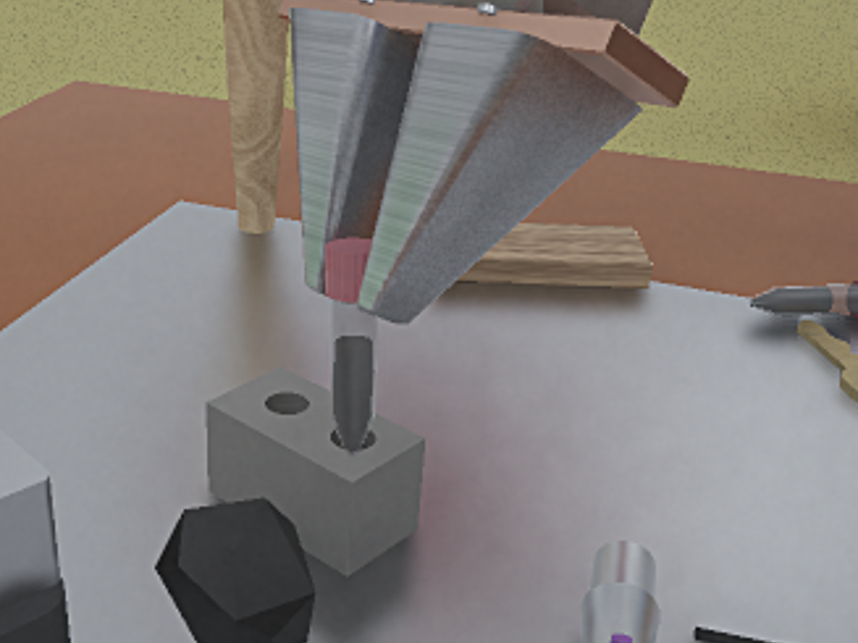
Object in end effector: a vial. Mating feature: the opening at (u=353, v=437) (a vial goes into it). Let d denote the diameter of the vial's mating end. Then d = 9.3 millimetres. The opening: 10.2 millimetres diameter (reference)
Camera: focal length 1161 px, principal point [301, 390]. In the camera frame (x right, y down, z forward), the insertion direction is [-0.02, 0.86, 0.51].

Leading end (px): [351, 453]
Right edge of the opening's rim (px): [376, 438]
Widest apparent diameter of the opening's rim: 46 px
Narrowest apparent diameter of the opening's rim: 25 px
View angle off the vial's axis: 65°
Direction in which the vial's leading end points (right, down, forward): [0.00, 0.92, 0.38]
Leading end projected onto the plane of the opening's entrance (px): [350, 470]
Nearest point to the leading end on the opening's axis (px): [353, 421]

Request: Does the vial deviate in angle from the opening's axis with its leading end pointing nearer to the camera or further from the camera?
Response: Nearer

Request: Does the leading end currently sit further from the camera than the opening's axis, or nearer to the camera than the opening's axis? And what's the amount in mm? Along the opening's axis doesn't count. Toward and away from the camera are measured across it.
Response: Nearer, 13.0 mm

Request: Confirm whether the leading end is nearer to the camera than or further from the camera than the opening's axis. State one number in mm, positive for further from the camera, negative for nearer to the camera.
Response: -13.0

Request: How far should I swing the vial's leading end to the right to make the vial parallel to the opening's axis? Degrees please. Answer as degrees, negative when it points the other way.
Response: -2

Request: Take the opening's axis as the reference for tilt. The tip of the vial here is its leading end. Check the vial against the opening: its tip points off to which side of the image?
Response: Right
